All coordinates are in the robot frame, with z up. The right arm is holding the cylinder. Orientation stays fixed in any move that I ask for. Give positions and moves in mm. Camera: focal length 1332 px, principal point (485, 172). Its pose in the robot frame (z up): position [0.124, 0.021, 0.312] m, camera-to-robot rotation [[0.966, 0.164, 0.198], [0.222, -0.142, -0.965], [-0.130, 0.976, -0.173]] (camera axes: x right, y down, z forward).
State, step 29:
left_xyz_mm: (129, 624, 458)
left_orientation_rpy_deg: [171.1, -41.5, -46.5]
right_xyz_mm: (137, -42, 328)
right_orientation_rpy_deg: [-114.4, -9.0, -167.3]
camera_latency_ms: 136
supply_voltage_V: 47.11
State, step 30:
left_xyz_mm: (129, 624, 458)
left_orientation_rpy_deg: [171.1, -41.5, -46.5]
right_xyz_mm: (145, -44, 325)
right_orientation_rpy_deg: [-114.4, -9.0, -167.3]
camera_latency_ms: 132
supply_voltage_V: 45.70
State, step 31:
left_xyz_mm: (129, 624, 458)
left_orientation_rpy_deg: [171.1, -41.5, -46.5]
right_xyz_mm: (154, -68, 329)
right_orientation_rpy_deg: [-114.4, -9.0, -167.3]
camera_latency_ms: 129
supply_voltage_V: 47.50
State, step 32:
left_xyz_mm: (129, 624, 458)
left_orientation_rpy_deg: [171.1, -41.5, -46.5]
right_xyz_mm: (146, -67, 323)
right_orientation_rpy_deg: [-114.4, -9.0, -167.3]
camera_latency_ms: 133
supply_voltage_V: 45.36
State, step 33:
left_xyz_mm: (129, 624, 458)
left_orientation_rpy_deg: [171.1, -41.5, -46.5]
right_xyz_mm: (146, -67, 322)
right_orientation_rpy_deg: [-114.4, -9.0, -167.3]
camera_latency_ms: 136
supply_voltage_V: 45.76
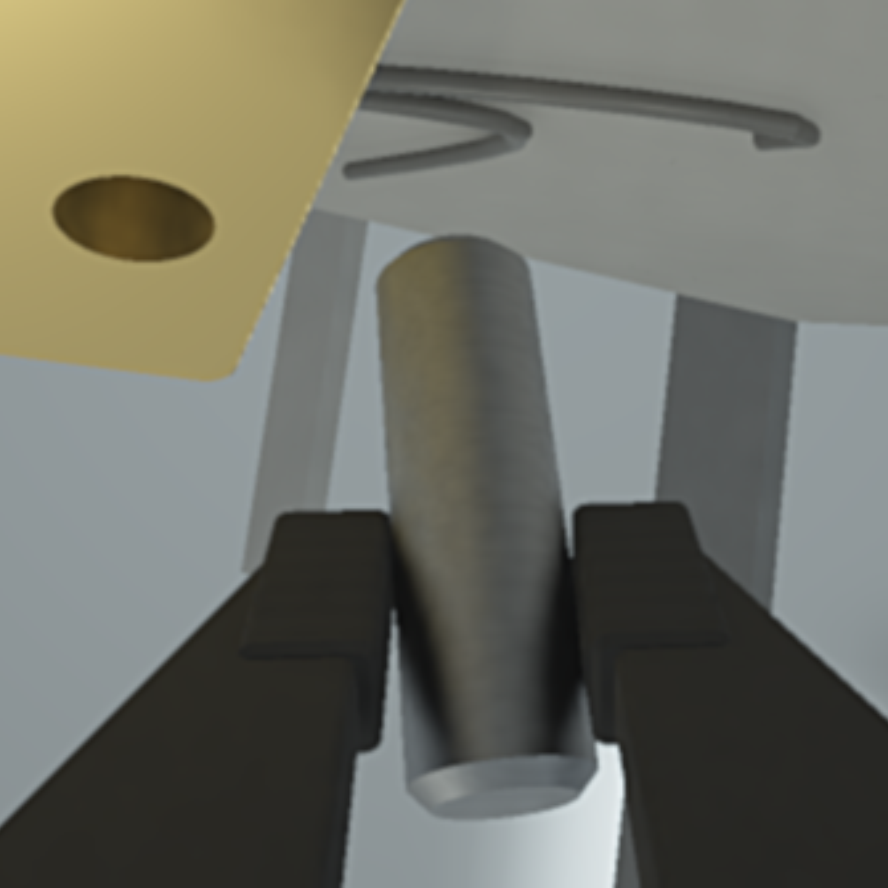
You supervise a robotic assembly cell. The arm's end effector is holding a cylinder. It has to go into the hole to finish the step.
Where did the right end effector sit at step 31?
(154, -68, 329)
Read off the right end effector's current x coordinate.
146
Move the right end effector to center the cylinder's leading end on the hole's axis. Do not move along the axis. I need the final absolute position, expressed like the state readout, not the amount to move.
(123, -71, 325)
